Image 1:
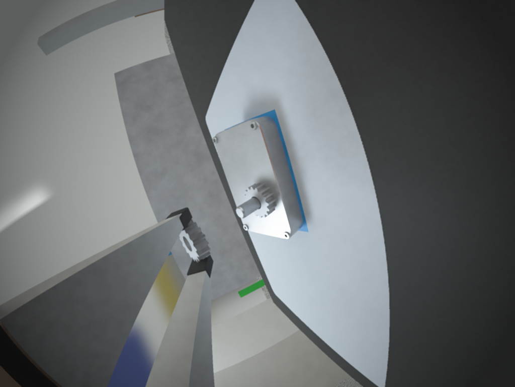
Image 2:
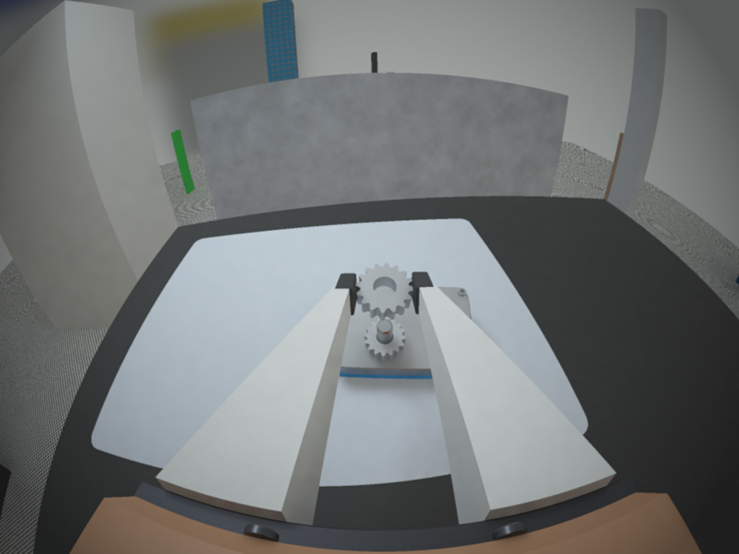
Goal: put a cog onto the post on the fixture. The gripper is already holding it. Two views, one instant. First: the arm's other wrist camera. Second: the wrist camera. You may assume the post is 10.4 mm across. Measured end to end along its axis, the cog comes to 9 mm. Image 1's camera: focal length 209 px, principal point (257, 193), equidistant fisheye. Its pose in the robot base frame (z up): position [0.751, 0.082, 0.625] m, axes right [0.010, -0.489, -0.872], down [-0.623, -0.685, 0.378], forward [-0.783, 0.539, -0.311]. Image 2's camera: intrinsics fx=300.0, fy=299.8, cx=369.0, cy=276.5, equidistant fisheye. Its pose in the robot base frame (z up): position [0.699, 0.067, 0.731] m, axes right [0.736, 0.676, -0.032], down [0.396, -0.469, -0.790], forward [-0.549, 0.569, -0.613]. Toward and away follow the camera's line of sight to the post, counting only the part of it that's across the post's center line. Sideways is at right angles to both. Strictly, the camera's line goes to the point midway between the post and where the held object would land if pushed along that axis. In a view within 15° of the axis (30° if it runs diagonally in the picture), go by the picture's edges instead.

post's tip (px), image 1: (239, 213)
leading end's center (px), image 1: (198, 237)
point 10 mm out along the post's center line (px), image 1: (229, 219)
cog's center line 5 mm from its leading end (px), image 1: (192, 241)
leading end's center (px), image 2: (384, 295)
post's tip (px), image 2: (384, 326)
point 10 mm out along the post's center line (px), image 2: (384, 319)
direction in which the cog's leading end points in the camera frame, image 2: [0.00, 0.54, 0.84]
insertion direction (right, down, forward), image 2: [0.05, 0.53, 0.85]
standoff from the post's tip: 37.7 mm
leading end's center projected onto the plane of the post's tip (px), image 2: (384, 324)
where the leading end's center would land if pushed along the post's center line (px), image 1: (238, 213)
